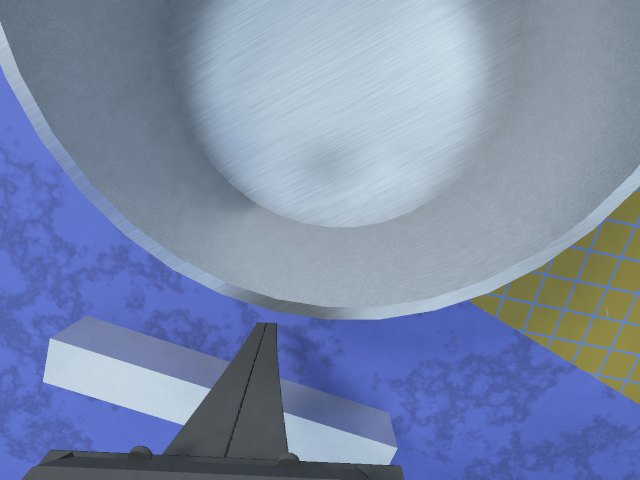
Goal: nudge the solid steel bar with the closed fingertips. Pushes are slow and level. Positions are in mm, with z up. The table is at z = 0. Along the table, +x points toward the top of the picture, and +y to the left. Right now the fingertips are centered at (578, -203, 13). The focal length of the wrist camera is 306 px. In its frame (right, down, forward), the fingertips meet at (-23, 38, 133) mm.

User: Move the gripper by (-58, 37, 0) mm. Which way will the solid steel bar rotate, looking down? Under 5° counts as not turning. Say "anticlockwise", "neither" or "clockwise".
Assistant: anticlockwise

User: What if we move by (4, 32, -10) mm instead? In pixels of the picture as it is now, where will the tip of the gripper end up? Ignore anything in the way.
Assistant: (203, 308)

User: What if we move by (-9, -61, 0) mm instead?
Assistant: (408, 348)

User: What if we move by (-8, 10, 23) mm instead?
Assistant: (229, 379)
